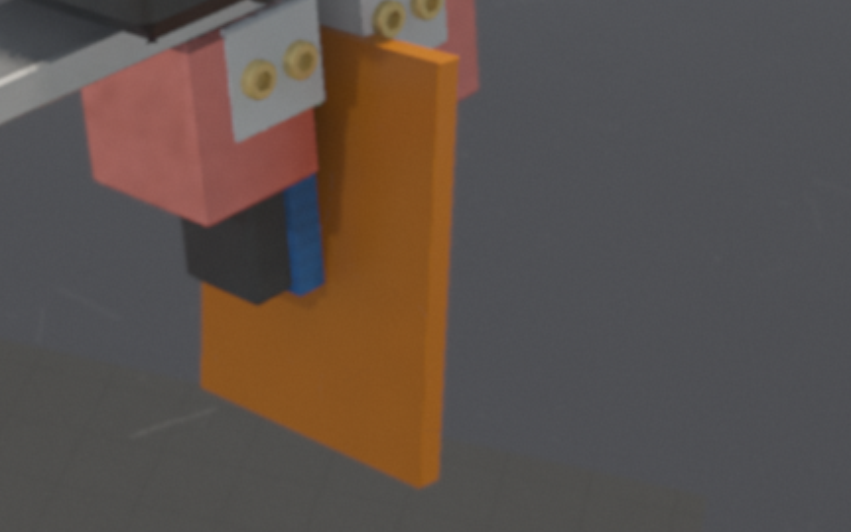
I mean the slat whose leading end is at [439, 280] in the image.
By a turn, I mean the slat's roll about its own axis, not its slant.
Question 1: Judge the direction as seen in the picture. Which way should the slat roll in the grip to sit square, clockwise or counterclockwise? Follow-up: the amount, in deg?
counterclockwise, 8°
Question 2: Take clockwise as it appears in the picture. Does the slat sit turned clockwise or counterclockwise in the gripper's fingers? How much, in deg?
clockwise, 8°
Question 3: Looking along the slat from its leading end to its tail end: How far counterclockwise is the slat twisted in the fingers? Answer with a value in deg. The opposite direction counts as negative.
-8
